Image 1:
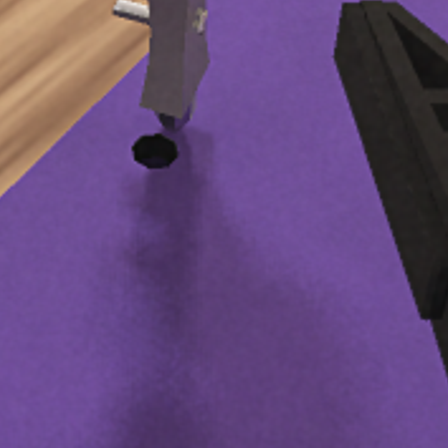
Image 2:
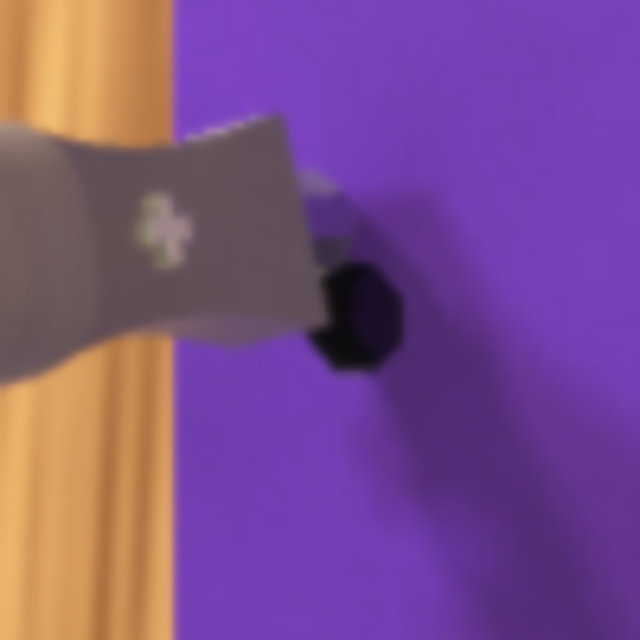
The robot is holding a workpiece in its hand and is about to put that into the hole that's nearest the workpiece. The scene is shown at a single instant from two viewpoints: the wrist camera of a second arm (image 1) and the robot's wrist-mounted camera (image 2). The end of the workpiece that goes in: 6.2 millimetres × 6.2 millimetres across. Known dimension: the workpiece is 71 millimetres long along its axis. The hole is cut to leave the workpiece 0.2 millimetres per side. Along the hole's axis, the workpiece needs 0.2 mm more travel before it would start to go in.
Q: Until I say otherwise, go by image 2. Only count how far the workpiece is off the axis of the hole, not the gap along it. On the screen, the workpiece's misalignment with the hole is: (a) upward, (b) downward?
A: (a) upward
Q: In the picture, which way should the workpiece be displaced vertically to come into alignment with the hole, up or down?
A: Down
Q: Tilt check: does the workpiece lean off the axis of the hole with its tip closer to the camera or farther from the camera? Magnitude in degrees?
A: 0°
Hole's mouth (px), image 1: [155, 151]
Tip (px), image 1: [172, 125]
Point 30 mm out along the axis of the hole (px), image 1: [159, 11]
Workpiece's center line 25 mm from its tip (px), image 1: [178, 9]
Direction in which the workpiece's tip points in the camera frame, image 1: [0.05, 0.75, 0.66]
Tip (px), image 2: [341, 222]
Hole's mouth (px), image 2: [353, 317]
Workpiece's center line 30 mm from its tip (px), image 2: [50, 250]
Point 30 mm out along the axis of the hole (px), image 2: [61, 365]
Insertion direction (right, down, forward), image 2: [0.47, 0.00, 0.88]
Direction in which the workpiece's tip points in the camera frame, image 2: [0.47, 0.02, 0.88]
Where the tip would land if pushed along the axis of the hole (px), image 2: [343, 221]
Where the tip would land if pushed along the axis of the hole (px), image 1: [172, 126]
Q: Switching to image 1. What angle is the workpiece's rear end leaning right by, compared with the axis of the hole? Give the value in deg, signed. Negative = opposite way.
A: +1
